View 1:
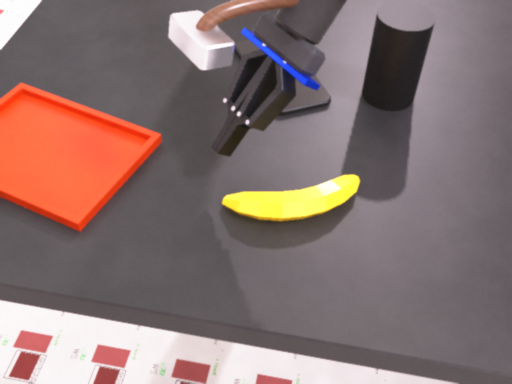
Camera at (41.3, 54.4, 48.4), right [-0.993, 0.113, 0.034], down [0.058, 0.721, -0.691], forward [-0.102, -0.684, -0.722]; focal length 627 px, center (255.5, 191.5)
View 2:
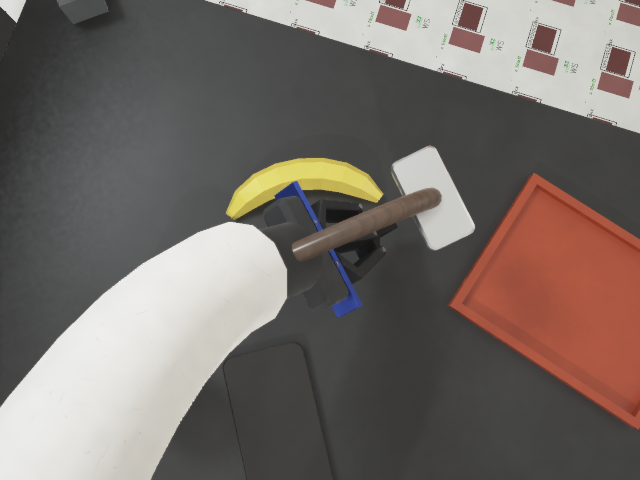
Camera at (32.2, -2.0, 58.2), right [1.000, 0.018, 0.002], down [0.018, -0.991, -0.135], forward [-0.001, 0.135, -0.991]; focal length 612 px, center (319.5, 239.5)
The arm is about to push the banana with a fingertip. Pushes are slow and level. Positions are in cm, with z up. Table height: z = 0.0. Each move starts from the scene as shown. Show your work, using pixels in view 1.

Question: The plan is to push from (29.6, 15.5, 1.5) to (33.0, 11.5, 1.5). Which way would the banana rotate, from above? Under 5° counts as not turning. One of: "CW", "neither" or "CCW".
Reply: Center of mass: (298, 200)
Path: (313, 229) to (272, 202)
Looking along the push, its line passes 2.2 cm left of the center of mass.
Pushing on the left turns it clockwise.
Answer: CW

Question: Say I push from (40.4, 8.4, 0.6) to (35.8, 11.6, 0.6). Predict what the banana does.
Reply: Center of mass: (298, 200)
Path: (199, 189) to (245, 209)
Looking along the push, its line passes 3.4 cm right of the center of mass.
Pushing on the right turns it counterclockwise.
Answer: It slides, and turns counterclockwise by about 15° (seen from above).

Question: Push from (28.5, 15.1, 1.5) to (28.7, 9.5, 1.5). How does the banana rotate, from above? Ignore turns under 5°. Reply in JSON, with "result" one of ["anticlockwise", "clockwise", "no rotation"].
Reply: Center of mass: (298, 200)
Path: (323, 225) to (310, 185)
Looking along the push, its line passes 1.7 cm right of the center of mass.
Pushing on the right turns it counterclockwise.
Answer: {"result": "anticlockwise"}
